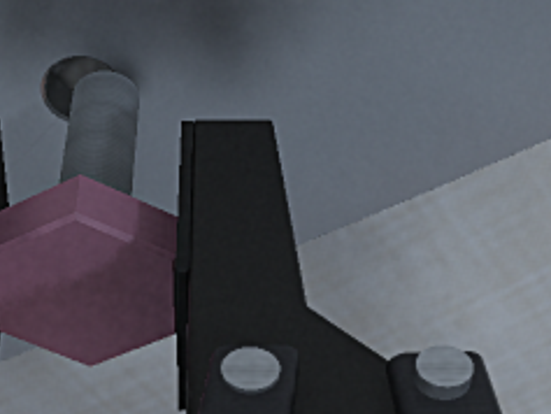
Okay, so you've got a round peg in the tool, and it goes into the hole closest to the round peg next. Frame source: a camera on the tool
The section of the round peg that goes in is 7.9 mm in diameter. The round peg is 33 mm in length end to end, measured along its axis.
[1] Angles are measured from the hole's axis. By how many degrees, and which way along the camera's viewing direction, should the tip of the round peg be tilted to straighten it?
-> 2° away from the camera
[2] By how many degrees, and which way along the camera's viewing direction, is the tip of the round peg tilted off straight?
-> 2° toward the camera
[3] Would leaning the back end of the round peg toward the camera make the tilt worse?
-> No
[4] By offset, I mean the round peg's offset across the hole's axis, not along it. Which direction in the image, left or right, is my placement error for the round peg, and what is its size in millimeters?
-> Right, 3.0 mm
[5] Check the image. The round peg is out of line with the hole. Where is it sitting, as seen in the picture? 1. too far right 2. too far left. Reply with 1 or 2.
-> 1
